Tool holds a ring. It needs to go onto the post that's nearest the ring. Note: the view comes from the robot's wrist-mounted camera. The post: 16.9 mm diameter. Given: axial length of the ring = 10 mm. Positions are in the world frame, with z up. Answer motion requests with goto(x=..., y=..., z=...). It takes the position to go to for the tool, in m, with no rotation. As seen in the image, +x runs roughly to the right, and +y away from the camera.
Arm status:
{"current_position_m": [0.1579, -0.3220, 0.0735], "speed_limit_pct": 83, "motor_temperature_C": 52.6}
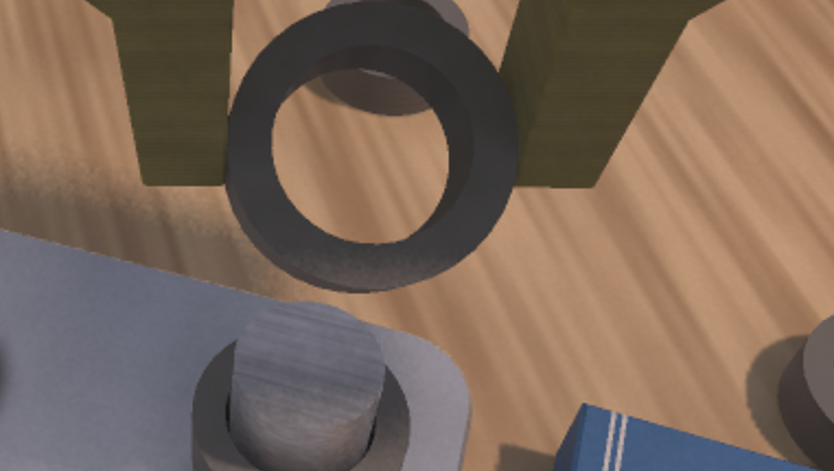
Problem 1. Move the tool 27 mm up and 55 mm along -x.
goto(x=0.1029, y=-0.3220, z=0.1005)
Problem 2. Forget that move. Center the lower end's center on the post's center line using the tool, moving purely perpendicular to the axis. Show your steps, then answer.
Now at [0.1579, -0.3220, 0.0735]
Move by [-0.0017, -0.0063, 0.0000]
x: 0.1579 - 0.0017 = 0.1562
y: -0.3220 - 0.0063 = -0.3283
z: 0.0735 + 0.0000 = 0.0735
Answer: goto(x=0.1562, y=-0.3283, z=0.0735)
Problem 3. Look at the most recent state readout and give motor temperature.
52.6 C
